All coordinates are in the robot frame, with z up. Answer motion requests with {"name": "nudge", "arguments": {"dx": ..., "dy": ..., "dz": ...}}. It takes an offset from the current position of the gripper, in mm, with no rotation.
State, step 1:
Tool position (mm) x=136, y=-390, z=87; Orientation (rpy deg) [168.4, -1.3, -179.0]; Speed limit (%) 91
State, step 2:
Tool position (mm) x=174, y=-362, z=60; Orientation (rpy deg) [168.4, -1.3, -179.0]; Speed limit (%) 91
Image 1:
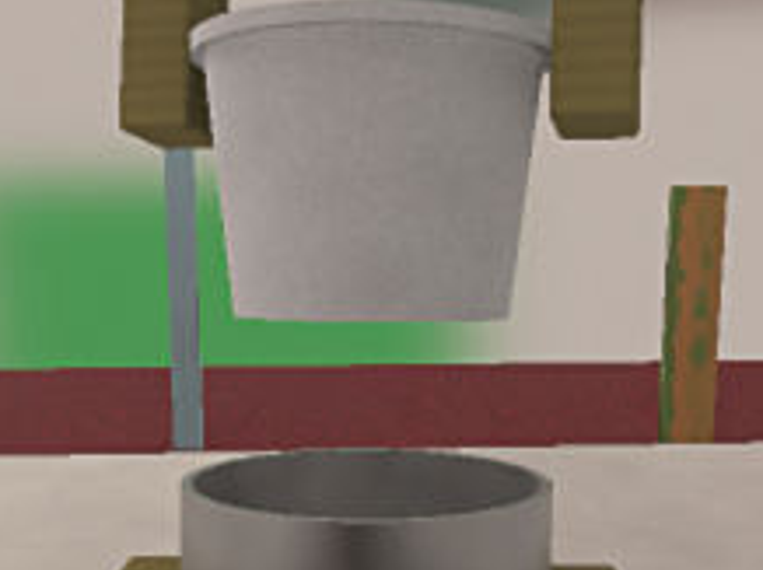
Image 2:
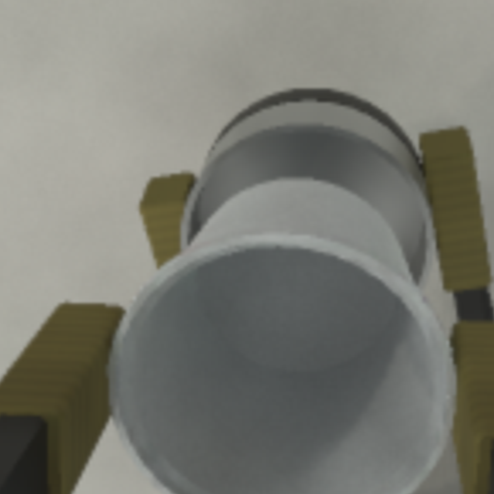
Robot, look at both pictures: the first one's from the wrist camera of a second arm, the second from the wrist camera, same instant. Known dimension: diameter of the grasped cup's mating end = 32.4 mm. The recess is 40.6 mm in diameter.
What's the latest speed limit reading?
91%
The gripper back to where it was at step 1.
{"name": "nudge", "arguments": {"dx": -38, "dy": -28, "dz": 27}}
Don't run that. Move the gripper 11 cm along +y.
{"name": "nudge", "arguments": {"dx": 0, "dy": 110, "dz": 0}}
